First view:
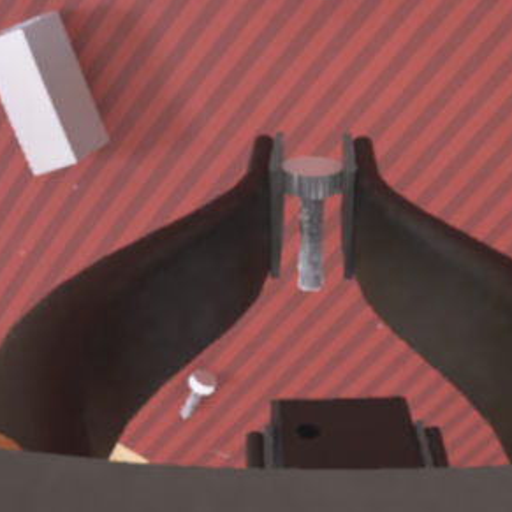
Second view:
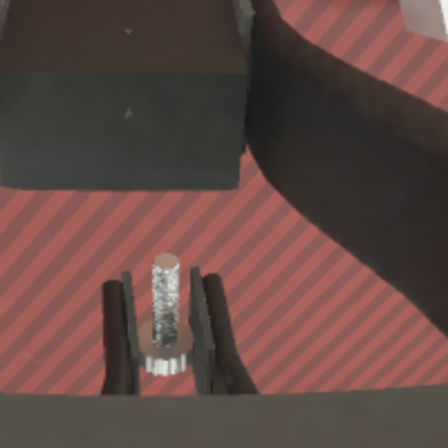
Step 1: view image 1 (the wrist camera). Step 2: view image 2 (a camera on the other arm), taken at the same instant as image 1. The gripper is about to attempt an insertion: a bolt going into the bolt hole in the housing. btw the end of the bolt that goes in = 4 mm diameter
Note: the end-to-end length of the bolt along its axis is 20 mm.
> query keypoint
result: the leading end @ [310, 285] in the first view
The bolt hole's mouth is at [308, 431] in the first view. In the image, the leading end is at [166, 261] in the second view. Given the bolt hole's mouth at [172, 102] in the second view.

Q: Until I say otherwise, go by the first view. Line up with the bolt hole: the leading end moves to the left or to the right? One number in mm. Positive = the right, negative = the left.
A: +1
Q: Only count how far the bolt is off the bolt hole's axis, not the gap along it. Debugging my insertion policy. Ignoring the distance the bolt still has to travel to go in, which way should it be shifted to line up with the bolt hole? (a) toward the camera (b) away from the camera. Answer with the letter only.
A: a
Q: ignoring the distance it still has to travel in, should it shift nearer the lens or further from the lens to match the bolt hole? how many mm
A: nearer the lens, 2 mm
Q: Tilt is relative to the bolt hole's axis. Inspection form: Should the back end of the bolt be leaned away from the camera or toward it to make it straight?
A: The back end should be leaned 2° toward the camera.
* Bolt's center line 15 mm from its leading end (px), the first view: [311, 199]
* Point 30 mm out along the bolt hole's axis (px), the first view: [313, 287]
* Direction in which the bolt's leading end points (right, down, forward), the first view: [-0.02, 0.96, 0.27]
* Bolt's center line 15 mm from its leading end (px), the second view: [164, 330]
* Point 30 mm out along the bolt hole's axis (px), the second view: [164, 277]
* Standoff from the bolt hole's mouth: 29 mm
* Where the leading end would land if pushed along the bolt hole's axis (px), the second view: [173, 92]
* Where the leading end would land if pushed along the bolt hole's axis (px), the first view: [305, 422]
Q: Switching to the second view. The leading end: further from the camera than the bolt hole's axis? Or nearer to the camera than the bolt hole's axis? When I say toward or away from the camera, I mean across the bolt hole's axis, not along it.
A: Further
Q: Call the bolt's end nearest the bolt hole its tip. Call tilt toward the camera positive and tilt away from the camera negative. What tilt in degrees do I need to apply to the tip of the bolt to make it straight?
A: -2°
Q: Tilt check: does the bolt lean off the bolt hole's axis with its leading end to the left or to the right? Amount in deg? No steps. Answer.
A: 1° left
